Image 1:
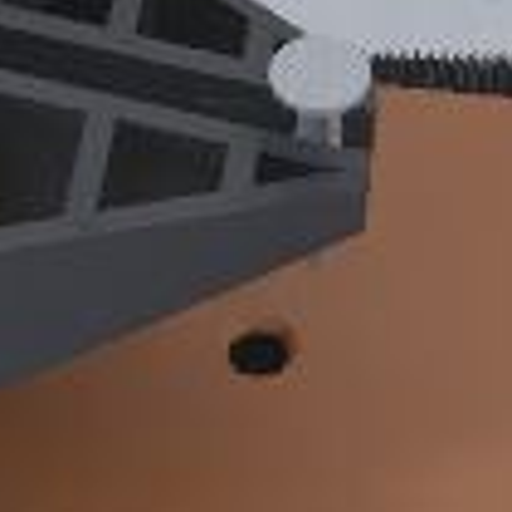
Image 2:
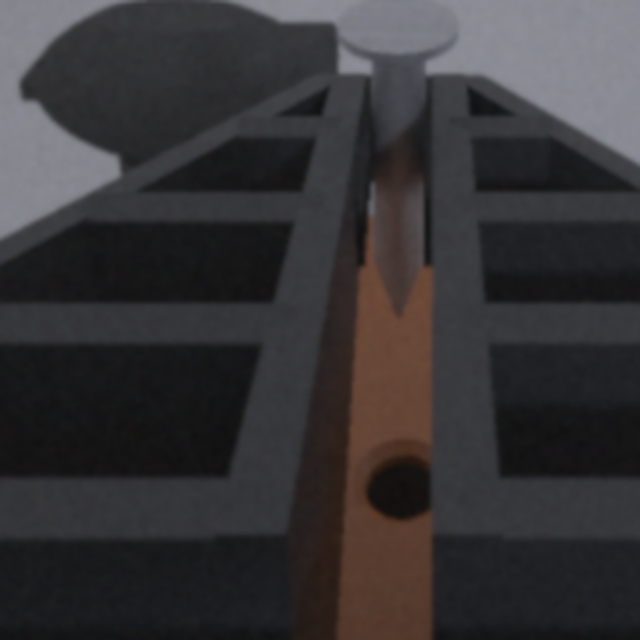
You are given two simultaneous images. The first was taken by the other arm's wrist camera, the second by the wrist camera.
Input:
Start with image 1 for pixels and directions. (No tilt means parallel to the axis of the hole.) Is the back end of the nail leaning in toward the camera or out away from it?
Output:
toward

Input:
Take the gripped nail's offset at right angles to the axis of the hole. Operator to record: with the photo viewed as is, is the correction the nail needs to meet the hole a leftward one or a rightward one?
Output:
Leftward

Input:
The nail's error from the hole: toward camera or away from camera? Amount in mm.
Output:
Toward camera, 0.7 mm.
